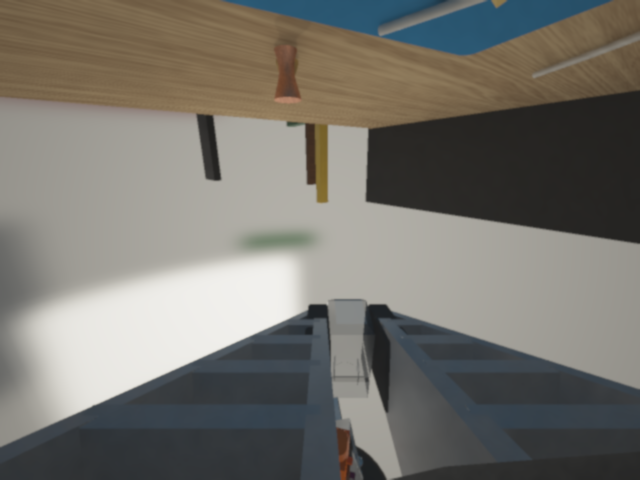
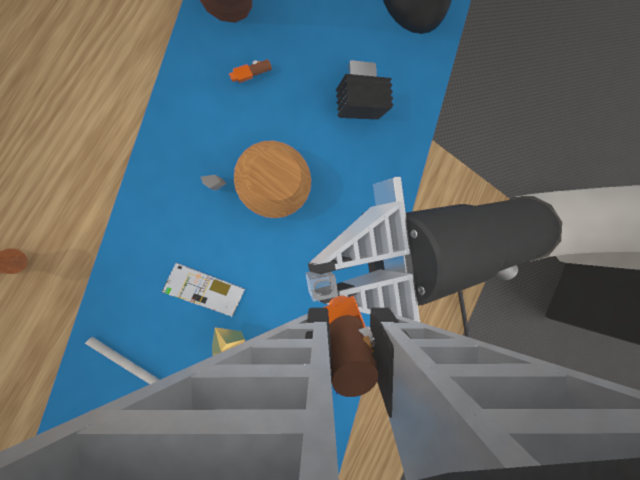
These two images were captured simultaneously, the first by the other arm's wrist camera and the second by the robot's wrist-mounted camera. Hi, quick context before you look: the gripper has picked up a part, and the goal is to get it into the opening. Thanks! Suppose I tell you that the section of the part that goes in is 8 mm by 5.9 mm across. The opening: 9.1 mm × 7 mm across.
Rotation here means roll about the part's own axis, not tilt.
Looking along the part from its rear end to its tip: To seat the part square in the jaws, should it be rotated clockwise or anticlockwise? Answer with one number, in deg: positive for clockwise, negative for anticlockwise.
21.6

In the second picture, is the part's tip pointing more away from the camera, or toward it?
Away
